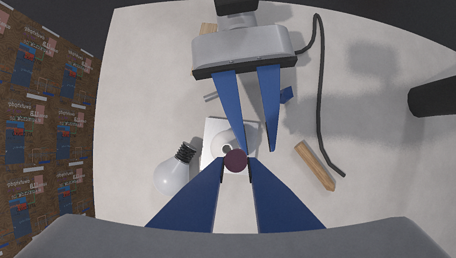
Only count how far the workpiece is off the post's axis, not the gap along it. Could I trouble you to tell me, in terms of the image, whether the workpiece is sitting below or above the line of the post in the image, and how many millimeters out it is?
Below, 5 mm
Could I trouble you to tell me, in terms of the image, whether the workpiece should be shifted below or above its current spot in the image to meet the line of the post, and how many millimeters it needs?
Above, 5 mm
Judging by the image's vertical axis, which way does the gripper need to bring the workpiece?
Up
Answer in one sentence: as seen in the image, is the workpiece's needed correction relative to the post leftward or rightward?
Its needed correction is leftward.
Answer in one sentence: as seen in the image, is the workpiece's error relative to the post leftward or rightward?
Its error is rightward.
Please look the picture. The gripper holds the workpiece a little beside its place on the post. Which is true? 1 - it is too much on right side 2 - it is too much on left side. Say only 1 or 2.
1
